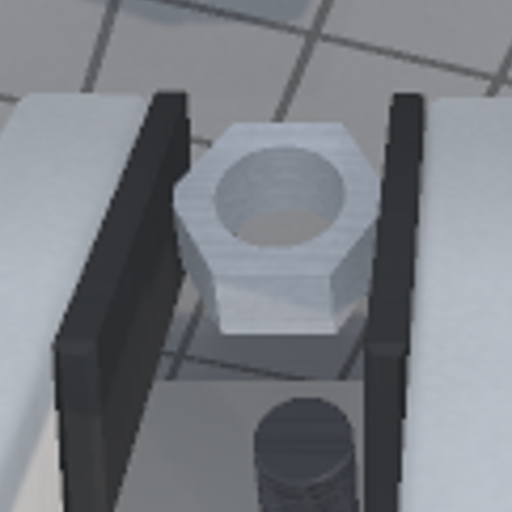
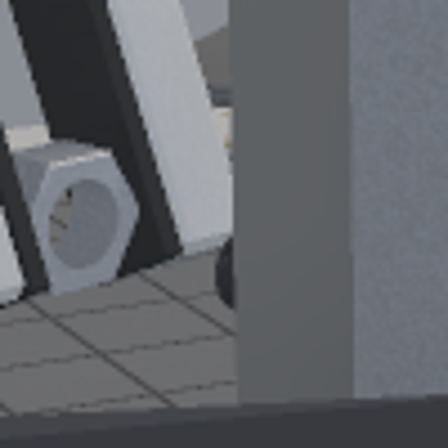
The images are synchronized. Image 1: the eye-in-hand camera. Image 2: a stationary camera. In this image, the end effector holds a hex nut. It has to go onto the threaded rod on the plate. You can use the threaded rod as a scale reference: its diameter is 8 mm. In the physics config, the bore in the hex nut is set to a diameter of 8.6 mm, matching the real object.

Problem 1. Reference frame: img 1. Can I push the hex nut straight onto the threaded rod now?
Yes. It's lined up and straight, so push it straight on.
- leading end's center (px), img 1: [286, 259]
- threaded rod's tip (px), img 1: [303, 438]
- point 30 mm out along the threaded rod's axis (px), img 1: [279, 188]
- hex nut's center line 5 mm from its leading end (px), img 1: [281, 213]
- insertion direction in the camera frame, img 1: [-0.03, 0.73, 0.69]
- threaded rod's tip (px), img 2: [244, 268]
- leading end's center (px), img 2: [83, 224]
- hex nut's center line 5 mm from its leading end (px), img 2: [50, 214]
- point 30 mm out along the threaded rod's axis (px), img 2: [33, 210]
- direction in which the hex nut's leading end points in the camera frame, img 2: [0.67, 0.13, -0.73]
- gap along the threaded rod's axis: 0.0224 m
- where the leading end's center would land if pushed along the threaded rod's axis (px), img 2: [244, 268]
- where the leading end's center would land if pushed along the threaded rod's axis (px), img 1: [303, 438]
